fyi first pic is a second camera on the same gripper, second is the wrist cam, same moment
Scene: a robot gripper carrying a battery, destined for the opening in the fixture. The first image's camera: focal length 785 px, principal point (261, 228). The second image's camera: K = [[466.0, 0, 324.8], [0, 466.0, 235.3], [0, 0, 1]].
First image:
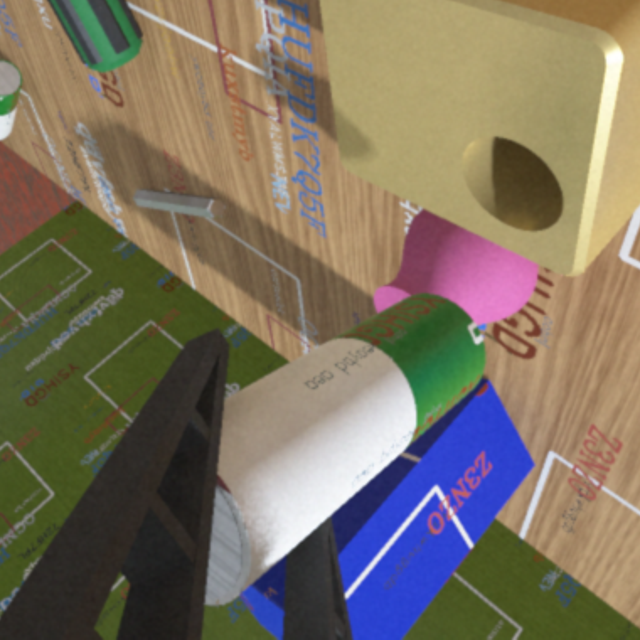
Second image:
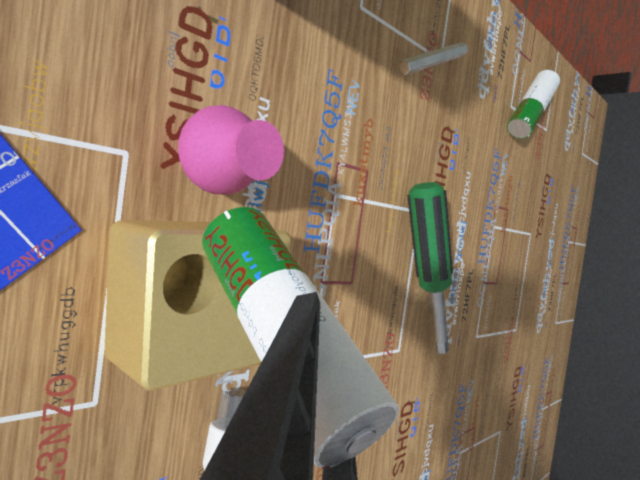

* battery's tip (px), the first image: (433, 346)
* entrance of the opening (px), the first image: (510, 185)
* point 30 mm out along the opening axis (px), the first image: (411, 283)
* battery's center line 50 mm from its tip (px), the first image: (278, 455)
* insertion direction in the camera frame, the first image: [0.69, -0.59, 0.42]
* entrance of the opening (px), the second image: (191, 284)
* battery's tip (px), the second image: (235, 234)
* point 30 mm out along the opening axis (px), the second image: (241, 303)
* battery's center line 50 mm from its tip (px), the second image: (313, 362)
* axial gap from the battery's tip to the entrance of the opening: 27 mm
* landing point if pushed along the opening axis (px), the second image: (191, 225)
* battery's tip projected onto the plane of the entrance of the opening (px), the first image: (511, 261)
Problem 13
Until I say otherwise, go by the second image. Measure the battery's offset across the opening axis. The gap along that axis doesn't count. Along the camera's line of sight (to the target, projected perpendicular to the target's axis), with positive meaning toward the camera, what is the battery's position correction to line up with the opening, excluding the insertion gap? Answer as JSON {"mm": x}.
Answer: {"mm": -7}
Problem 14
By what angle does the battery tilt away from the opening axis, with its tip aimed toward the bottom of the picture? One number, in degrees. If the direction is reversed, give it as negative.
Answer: -31.0
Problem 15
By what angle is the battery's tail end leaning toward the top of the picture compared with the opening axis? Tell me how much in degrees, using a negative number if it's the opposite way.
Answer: -31.0
